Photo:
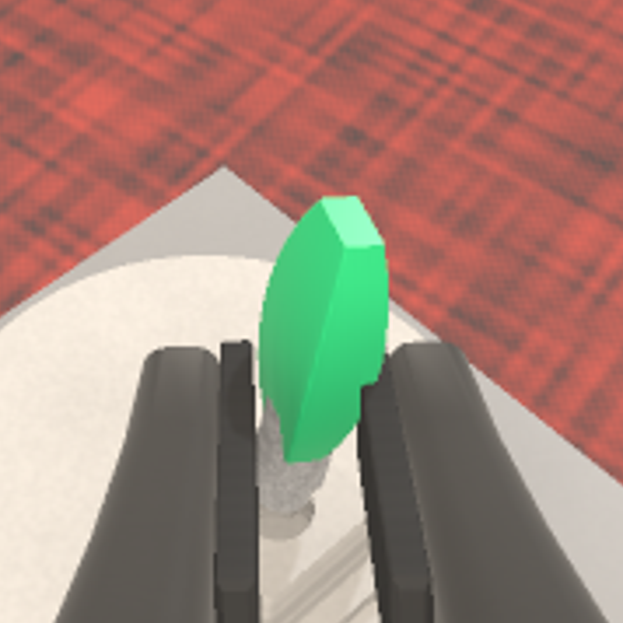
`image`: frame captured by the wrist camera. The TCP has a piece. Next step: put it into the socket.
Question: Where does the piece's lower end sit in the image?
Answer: [278, 486]

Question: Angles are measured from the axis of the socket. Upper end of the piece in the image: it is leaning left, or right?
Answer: right

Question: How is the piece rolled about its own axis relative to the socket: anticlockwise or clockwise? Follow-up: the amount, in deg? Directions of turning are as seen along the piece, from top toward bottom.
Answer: 25 degrees clockwise

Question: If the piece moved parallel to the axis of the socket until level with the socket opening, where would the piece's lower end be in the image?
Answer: [277, 507]

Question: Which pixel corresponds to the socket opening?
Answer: [276, 506]

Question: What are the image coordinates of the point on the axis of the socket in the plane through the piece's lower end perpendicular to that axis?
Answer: [278, 486]

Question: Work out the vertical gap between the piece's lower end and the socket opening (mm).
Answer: 2.5

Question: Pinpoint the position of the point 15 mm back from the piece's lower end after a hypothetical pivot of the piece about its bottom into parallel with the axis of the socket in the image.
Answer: [285, 354]

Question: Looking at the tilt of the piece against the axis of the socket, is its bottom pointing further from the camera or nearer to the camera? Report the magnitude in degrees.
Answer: 9 degrees nearer

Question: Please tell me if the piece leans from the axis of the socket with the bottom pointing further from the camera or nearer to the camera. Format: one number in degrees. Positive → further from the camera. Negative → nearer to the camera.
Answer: -9
